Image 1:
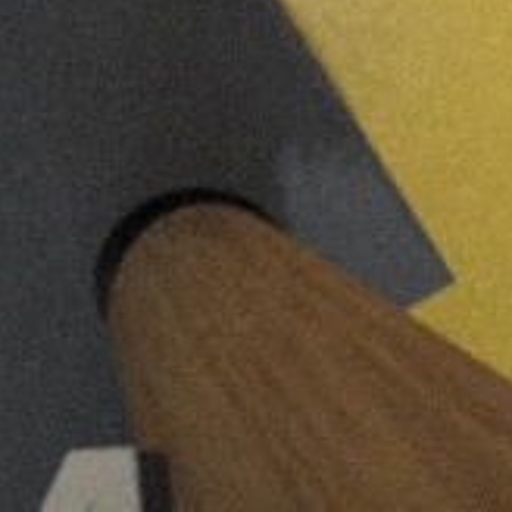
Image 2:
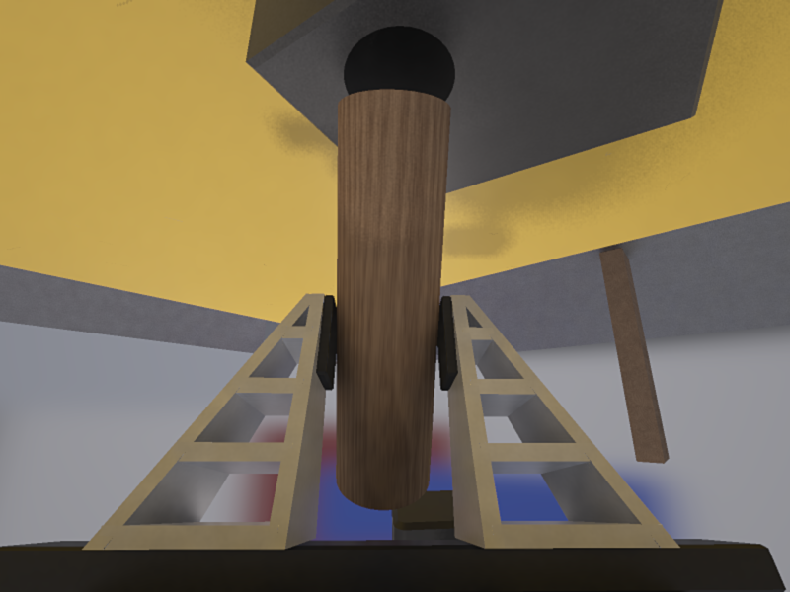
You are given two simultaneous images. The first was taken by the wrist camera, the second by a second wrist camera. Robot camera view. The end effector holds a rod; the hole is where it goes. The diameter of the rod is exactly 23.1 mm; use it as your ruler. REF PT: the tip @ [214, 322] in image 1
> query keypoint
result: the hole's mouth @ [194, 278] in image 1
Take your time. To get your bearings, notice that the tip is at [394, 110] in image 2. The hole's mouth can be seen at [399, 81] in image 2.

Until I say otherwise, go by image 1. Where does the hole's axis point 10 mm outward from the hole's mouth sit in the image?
[210, 348]
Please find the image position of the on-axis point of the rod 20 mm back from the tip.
[259, 383]
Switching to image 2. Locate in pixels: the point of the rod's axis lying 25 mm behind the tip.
[390, 233]
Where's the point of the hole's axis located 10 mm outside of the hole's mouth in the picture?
[399, 119]
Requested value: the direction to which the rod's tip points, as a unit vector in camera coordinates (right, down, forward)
[0.03, -0.98, -0.19]
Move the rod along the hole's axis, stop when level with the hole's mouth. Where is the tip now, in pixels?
[394, 83]
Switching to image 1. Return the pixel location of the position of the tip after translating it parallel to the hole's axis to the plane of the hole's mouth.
[203, 274]
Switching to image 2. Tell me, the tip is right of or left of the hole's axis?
Left
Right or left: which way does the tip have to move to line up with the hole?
Right
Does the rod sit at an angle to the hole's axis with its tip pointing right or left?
Right
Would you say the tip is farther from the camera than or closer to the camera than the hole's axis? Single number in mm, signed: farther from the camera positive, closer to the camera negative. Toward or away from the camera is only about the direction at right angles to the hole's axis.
0.5
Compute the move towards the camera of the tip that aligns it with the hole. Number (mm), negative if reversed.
0.5
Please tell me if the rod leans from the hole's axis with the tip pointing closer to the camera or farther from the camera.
Closer
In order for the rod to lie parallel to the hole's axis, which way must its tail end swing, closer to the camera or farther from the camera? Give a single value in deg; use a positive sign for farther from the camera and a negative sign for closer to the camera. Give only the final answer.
-28.2
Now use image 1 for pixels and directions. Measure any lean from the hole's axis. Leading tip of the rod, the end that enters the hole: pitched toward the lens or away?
Away
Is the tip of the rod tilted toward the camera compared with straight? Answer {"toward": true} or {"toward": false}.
{"toward": false}
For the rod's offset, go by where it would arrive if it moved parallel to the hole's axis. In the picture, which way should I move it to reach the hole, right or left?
left
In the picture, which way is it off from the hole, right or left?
right
